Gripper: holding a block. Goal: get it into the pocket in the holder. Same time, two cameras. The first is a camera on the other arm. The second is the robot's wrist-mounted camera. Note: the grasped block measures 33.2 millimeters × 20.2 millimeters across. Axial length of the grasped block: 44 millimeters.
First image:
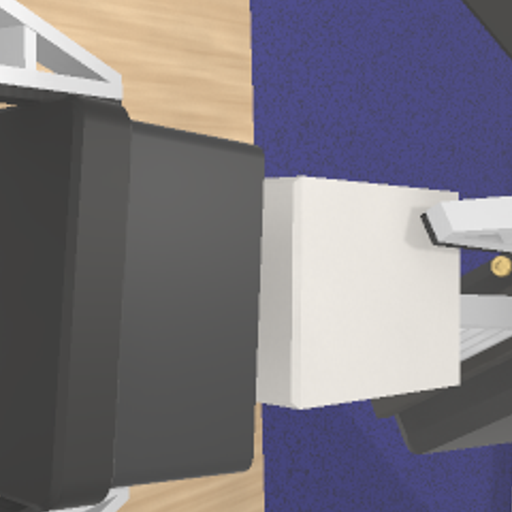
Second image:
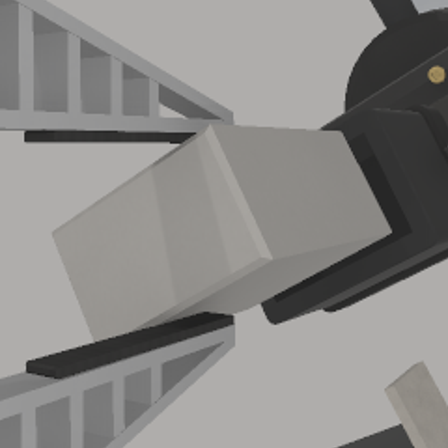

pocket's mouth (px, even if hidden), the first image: (185, 301)
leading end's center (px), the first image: (245, 289)
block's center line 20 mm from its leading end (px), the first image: (329, 287)
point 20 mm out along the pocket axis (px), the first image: (281, 305)
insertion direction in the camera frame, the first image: [-0.75, -0.11, -0.66]
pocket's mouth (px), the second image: (318, 220)
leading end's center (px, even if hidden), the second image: (296, 222)
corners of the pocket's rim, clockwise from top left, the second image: (236, 209), (364, 132), (413, 232), (276, 302)
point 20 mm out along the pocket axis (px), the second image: (263, 228)
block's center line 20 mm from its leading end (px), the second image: (239, 231)
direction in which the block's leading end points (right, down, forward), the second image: [0.50, 0.00, 0.87]
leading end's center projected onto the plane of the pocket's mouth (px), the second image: (328, 217)
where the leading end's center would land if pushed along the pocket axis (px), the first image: (183, 285)

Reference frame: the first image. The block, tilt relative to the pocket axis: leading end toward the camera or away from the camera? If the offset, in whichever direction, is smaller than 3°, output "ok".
ok

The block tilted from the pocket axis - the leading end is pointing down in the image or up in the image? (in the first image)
down

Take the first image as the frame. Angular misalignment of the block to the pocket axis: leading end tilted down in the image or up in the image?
down

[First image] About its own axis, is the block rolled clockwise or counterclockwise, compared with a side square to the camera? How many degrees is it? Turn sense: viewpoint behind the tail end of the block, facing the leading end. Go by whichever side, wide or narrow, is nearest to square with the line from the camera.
counterclockwise, 3°

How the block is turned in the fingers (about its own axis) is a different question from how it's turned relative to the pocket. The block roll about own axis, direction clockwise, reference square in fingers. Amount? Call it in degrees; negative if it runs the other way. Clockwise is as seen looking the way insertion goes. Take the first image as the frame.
-29

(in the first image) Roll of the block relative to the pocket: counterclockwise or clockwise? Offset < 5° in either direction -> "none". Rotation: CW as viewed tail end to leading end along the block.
none

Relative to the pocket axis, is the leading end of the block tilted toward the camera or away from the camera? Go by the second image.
away

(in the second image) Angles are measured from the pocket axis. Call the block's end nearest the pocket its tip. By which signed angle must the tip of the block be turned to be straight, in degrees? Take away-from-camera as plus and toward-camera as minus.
-3°
